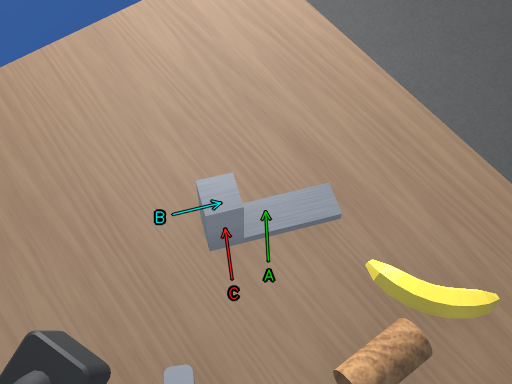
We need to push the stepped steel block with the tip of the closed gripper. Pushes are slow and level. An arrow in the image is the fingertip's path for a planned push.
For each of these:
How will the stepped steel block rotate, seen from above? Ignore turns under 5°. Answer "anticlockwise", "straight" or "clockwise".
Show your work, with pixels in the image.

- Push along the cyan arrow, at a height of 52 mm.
Center of mass: [242, 212]
Path: [172, 214] to [220, 203]
The line of the push goes through the center of mass.
That leaves almost no lever to turn it.
Answer: straight
